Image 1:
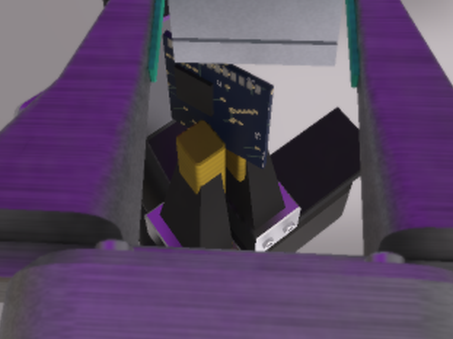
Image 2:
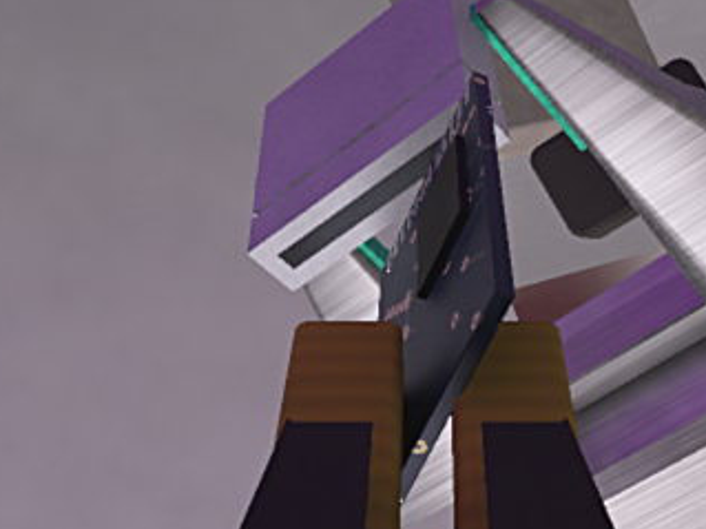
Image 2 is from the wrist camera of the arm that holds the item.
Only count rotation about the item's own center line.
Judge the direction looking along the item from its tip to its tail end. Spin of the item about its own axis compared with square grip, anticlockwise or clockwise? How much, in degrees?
22° anticlockwise
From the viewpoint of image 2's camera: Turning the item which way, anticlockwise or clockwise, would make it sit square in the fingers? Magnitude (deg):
22° anticlockwise
